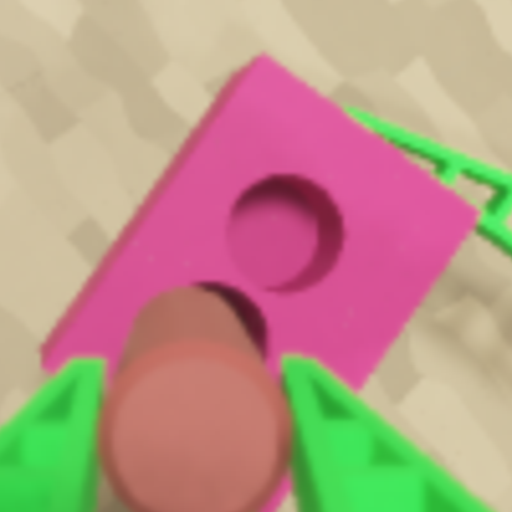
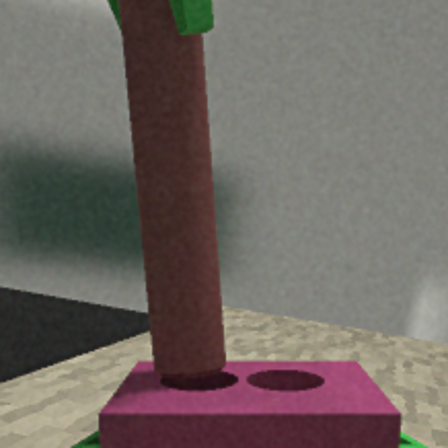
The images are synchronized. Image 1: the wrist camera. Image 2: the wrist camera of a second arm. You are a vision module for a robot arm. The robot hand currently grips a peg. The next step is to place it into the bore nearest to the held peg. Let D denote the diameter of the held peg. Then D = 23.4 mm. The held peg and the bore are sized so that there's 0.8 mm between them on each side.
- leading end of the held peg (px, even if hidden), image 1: [185, 343]
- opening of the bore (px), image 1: [209, 341]
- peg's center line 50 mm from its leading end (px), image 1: [188, 372]
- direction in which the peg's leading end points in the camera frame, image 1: [0.01, -0.03, 1.00]
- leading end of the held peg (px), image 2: [190, 372]
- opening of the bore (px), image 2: [199, 379]
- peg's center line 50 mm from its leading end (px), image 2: [177, 213]
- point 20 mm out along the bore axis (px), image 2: [198, 317]
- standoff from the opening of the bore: 1.2 mm
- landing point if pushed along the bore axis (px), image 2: [190, 376]
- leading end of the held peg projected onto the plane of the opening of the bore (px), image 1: [184, 342]

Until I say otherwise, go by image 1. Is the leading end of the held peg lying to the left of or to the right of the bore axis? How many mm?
left, 5.2 mm

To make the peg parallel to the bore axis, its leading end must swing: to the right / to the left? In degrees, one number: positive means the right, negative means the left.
-6.1

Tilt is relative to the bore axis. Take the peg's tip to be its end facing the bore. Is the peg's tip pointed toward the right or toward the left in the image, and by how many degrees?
Toward the right, 6.1°

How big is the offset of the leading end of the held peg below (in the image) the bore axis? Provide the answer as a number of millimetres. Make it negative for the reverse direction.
+0.1

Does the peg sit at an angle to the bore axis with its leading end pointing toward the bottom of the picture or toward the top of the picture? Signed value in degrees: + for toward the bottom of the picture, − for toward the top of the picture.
-0.3

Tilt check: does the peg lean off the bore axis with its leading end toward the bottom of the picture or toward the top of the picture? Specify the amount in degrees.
up, 0.3 degrees
